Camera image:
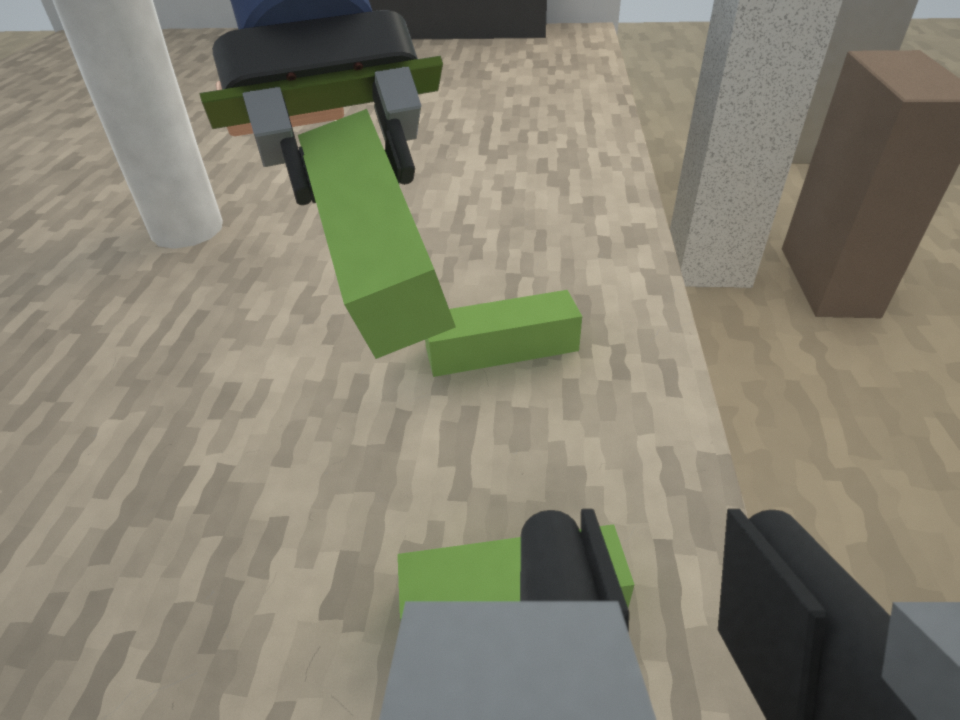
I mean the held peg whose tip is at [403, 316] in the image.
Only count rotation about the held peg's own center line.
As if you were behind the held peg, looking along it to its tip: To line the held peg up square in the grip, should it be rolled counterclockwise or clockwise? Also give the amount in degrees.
Counterclockwise, 13°

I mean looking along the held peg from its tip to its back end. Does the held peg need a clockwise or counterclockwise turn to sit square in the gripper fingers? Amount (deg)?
Clockwise, 13°
